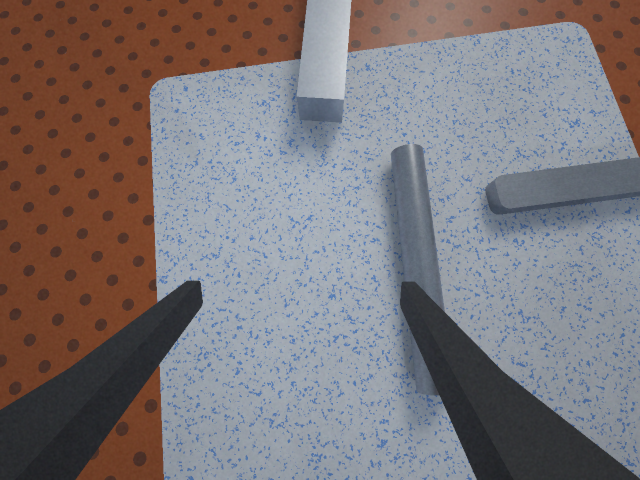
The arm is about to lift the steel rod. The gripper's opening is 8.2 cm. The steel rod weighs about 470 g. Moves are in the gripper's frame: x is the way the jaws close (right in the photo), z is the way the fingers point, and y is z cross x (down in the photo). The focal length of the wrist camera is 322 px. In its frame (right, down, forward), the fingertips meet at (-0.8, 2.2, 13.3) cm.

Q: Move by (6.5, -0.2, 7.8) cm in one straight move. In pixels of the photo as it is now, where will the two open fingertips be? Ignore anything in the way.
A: (347, 235) and (476, 235)

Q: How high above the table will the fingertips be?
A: 1.9 cm

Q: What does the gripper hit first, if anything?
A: Nothing
